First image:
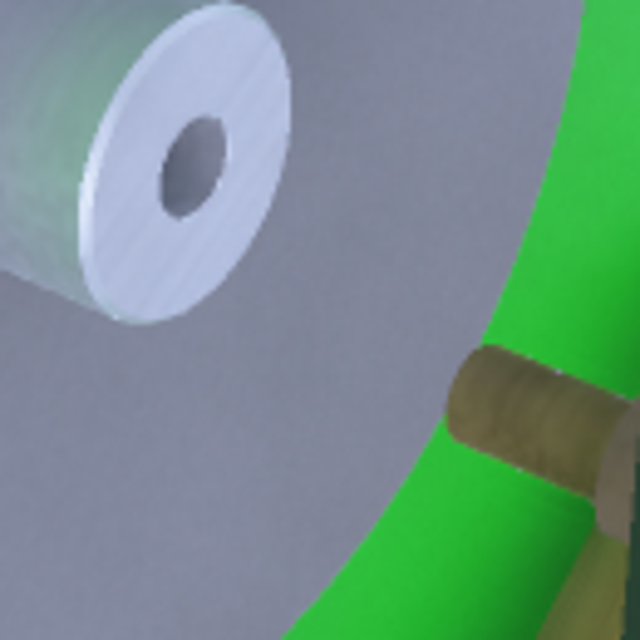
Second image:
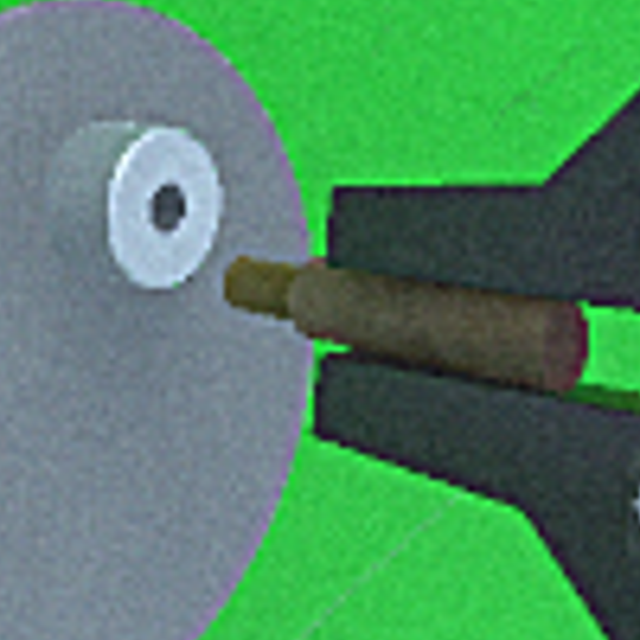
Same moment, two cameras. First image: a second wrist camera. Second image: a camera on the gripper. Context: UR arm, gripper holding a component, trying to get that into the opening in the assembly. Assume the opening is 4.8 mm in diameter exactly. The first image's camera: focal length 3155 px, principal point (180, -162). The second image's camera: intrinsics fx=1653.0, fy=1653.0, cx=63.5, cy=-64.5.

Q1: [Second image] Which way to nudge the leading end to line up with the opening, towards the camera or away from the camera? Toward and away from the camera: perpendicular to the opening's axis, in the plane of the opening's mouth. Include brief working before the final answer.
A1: The second image: leading end at (239, 282), opening at (168, 208)
The first image: leading end at (473, 391), opening at (194, 167)
Let g be the gap along the axis, d the offset away from the second image's camera, and s the offset downward in the second image
s ≈ 5.3 mm
In the second image it looks 6.8 mm out along the axis: 0.72 g + 0.69 d - 0.02 s = 6.8
In the first image it looks 4.5 mm across the axis (down is positive): -1.0 d - 0.04 s = 4.5
Solving: g = 14.1 mm, d = -4.7 mm
Answer: Away
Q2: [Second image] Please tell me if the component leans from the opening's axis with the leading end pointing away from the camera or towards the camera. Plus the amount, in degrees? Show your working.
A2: If it were straight, the component would be seen about 49° from end-on
It's seen about 49° from end-on
Its rear end leans 49 - 49 = 0°
Answer: 0°
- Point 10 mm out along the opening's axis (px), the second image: (249, 220)
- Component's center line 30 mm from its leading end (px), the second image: (556, 344)
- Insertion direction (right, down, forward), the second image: [-0.67, 0.01, 0.74]
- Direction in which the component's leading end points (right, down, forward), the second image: [-0.67, 0.01, 0.74]
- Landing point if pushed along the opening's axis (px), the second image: (124, 260)
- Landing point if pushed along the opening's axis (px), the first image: (219, 283)
